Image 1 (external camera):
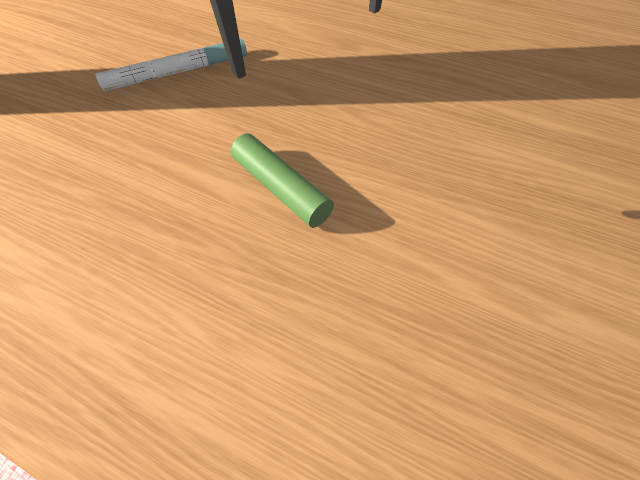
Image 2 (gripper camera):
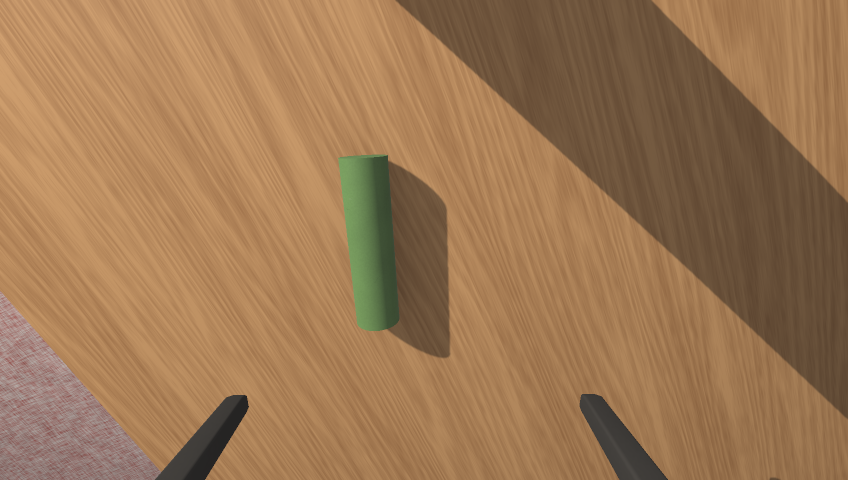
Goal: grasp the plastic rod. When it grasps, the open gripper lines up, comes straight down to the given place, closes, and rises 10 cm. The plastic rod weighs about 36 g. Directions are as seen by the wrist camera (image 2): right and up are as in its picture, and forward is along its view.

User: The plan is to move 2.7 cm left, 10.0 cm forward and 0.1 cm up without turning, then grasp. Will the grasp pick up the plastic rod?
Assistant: Yes.

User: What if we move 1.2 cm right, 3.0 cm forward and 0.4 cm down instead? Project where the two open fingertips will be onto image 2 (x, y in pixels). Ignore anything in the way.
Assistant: [326, 371] and [576, 371]

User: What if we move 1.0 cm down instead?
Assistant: [247, 440] and [580, 439]

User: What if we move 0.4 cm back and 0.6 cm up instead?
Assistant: [238, 386] and [587, 385]

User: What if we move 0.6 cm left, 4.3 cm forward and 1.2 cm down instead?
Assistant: [290, 378] and [515, 378]

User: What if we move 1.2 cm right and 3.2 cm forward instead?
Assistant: [327, 358] and [571, 358]

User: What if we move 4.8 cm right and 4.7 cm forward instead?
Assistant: [427, 346] and [645, 345]

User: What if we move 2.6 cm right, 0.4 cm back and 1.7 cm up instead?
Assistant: [345, 339] and [692, 338]
